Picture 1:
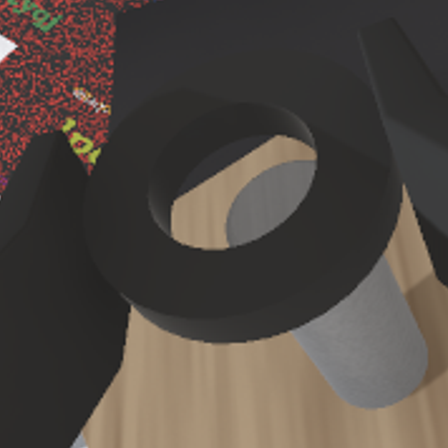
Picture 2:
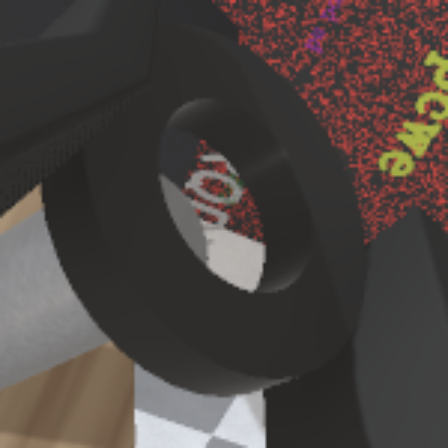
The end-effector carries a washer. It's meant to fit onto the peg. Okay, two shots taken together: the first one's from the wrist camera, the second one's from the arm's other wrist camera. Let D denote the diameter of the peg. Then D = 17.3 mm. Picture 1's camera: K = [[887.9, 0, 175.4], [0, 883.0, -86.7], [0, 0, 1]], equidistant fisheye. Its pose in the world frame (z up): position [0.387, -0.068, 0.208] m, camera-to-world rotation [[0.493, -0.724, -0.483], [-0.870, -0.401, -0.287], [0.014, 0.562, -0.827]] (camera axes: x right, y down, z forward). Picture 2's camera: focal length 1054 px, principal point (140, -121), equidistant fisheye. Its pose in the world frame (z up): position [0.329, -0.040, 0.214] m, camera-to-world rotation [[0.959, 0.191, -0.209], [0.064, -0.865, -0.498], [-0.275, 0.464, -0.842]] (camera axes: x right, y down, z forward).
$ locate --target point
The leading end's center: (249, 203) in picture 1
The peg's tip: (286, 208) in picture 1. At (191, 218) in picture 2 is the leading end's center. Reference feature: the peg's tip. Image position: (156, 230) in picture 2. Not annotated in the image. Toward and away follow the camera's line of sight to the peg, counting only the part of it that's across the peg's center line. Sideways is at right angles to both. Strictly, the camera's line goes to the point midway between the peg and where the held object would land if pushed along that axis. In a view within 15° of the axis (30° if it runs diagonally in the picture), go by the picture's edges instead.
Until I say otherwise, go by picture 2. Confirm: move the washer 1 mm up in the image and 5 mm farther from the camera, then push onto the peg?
Yes. It's already straight, so go ahead.
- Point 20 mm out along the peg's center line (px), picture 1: (229, 112)
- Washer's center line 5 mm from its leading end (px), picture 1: (235, 180)
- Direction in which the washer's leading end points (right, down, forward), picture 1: [0.38, 0.74, 0.55]
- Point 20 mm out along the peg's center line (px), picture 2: (291, 150)
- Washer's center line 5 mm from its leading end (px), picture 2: (227, 200)
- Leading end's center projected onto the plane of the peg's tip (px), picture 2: (130, 253)
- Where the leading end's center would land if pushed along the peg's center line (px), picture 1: (275, 244)
